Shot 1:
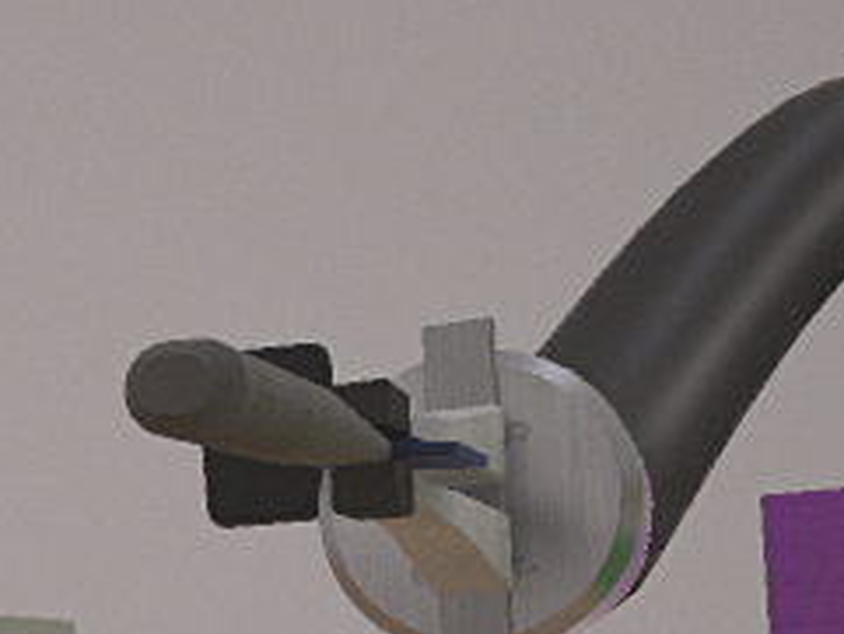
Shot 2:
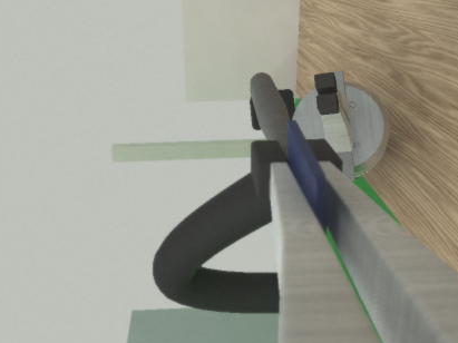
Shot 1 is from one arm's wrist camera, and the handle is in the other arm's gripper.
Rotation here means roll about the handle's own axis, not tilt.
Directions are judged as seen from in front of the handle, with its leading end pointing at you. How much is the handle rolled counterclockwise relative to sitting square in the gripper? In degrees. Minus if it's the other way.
-4.1
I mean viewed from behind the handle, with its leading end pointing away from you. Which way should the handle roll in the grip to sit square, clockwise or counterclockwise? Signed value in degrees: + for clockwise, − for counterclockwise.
4.1
